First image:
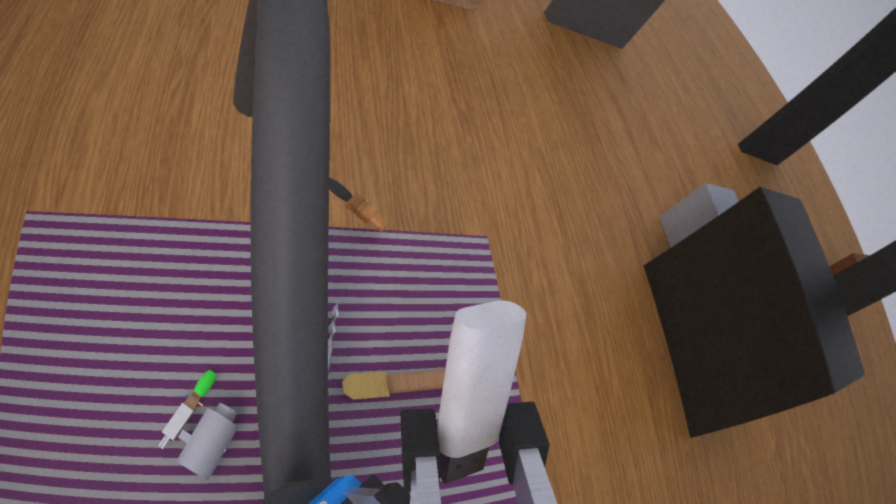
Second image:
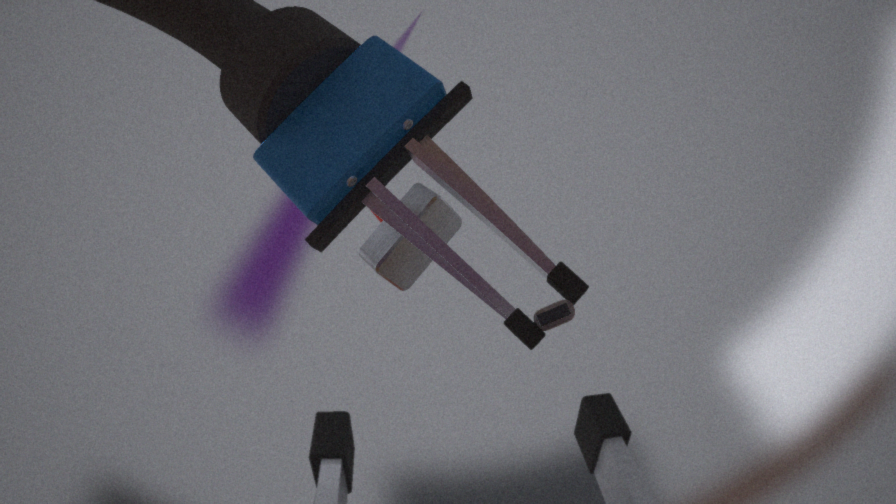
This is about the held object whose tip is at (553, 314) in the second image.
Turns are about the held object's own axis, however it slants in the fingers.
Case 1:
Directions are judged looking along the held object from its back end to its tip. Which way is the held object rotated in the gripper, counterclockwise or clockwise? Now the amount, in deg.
25 degrees counterclockwise
